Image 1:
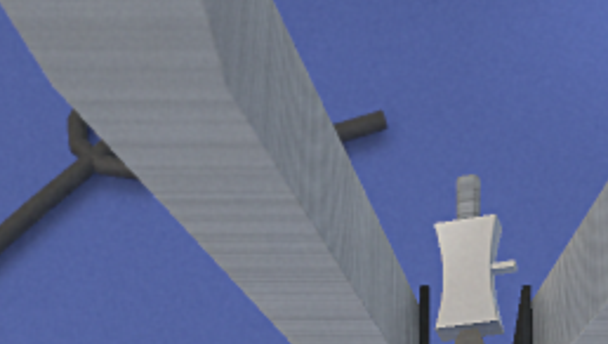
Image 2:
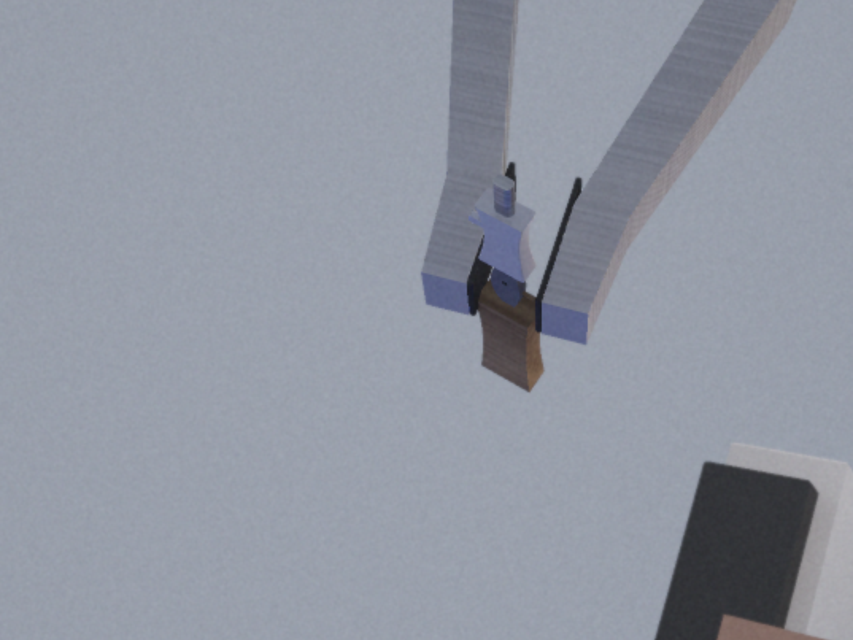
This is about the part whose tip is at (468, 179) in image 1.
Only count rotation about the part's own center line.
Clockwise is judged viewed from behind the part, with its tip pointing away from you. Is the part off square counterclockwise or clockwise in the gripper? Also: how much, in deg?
counterclockwise, 16 degrees
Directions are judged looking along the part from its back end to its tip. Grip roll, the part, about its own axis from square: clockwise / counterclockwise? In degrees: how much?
counterclockwise, 16 degrees
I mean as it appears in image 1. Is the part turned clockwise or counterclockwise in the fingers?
counterclockwise
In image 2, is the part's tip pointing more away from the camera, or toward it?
toward
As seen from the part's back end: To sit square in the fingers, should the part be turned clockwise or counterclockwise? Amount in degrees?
clockwise, 16 degrees
